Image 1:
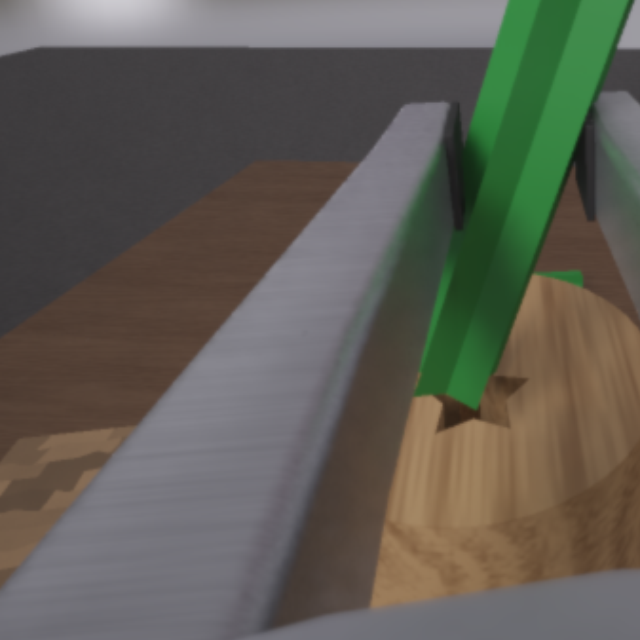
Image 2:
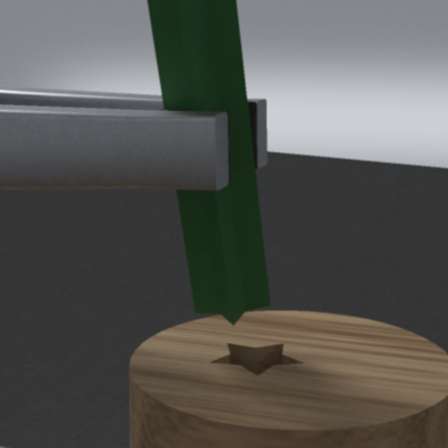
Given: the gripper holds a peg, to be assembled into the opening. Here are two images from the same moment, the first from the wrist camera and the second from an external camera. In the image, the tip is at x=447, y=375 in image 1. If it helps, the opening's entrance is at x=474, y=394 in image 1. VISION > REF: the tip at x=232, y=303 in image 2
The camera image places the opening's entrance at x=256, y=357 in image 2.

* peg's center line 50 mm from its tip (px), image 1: x=517, y=170
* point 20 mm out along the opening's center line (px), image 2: x=257, y=288
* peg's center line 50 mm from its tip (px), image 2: x=212, y=149
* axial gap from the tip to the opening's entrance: 13.1 mm
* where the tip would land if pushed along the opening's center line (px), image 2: x=232, y=348
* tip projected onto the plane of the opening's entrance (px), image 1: x=451, y=423
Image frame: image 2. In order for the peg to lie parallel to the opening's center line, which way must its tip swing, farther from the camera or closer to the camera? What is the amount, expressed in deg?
closer, 18°
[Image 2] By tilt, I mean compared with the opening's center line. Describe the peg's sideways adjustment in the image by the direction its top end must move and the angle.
Right, 6°
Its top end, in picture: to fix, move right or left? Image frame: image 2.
right
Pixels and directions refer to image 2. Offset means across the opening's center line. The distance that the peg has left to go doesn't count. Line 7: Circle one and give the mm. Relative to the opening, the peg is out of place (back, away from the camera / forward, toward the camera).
Back, away from the camera, 7.1 mm
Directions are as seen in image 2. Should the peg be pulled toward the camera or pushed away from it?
pulled
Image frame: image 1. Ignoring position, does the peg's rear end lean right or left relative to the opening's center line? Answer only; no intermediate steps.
right
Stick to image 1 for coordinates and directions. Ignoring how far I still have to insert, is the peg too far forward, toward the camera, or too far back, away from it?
It's too far forward.
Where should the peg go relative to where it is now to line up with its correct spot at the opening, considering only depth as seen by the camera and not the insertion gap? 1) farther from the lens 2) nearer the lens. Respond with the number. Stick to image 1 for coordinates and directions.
1
